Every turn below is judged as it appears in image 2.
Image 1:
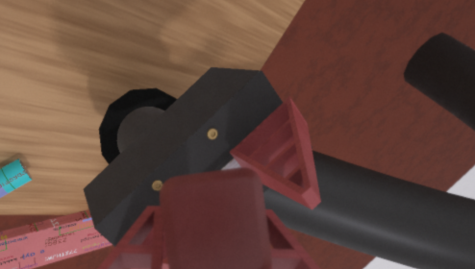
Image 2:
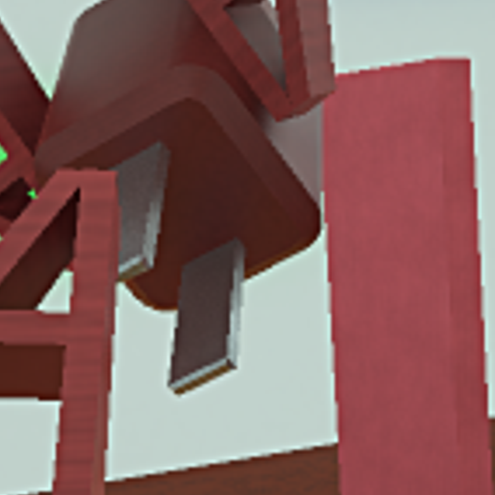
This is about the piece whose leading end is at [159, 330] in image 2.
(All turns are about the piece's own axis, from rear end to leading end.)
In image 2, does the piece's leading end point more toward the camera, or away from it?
toward
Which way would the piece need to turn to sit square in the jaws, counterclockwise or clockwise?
counterclockwise
